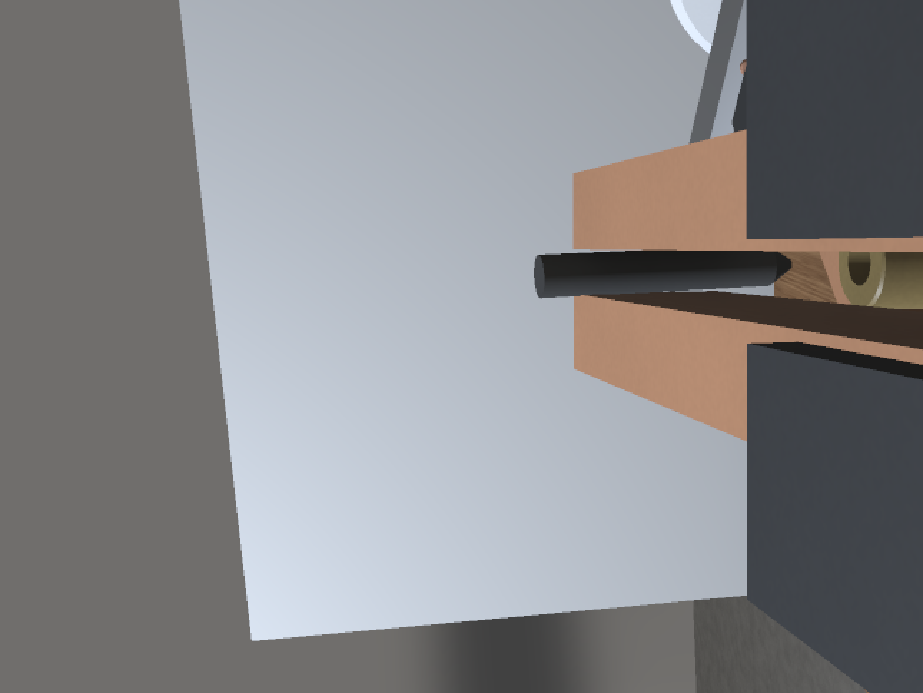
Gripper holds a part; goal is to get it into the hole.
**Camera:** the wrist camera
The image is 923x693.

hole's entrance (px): (858, 262)
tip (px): (789, 264)
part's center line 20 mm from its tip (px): (664, 270)
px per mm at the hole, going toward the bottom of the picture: 6.7
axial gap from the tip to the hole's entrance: 10.2 mm
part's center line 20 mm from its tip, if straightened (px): (660, 265)
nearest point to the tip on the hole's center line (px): (794, 262)
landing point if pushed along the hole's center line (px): (854, 263)
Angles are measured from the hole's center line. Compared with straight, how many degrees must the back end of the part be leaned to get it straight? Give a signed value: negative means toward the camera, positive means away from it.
+5°
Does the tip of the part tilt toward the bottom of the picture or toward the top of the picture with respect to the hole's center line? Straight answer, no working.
up
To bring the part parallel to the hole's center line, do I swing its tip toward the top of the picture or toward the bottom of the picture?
down
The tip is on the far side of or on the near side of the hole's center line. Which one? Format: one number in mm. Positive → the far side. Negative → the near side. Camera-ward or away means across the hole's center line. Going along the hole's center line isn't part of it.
1.6
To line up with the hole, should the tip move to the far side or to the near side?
near side
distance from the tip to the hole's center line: 1.6 mm
